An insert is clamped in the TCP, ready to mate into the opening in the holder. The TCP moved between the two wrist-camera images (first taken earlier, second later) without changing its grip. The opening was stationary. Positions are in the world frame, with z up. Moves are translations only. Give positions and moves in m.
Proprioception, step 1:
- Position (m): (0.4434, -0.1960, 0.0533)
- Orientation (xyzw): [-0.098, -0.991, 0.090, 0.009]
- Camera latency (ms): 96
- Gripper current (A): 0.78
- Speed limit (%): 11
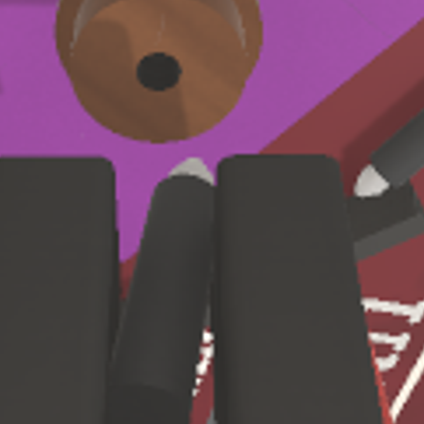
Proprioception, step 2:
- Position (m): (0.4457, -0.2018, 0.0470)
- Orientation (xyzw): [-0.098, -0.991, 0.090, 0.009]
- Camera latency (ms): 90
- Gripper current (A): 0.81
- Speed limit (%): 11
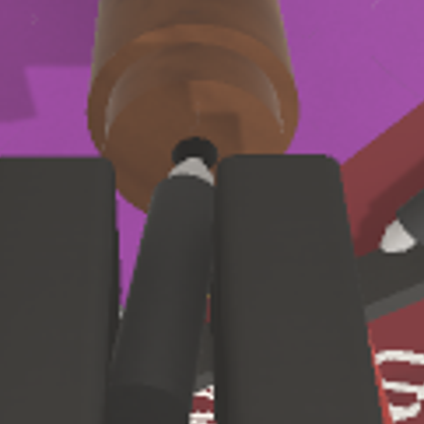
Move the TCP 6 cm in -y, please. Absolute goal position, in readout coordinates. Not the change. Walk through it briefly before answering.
Now at (0.4457, -0.2018, 0.0470)
Move by (0.0000, -0.0600, 0.0000)
x: 0.4457 + 0.0000 = 0.4457
y: -0.2018 - 0.0600 = -0.2618
z: 0.0470 + 0.0000 = 0.0470
Answer: (0.4457, -0.2618, 0.0470)
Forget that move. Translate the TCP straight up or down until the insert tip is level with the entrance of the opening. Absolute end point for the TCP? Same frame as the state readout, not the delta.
(0.4457, -0.2018, 0.0456)
